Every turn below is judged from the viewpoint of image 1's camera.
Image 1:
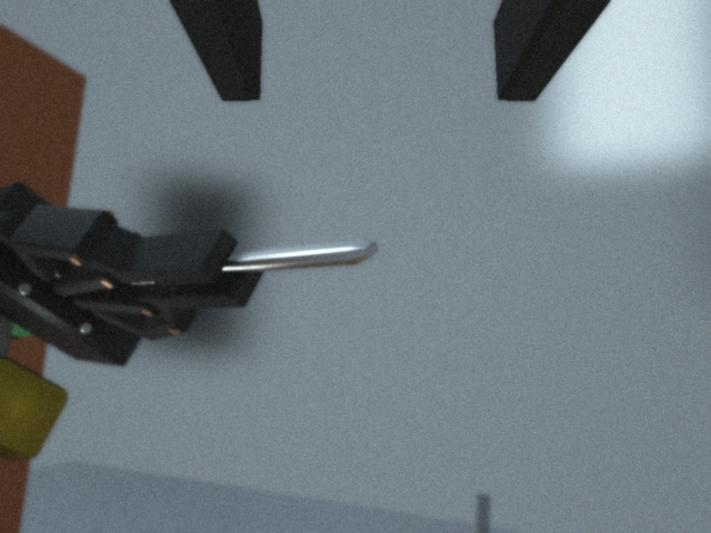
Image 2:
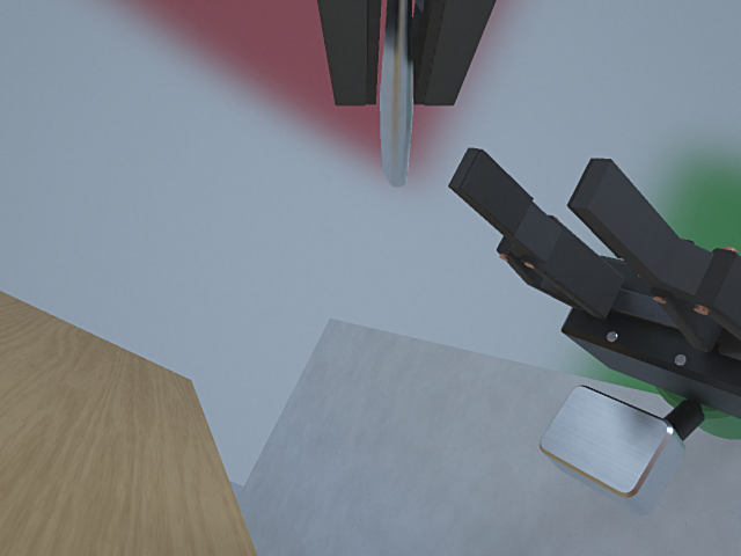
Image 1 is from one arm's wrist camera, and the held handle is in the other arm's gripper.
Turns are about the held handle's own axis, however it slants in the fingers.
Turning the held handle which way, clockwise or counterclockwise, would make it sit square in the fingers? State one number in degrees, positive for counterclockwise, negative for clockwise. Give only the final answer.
26
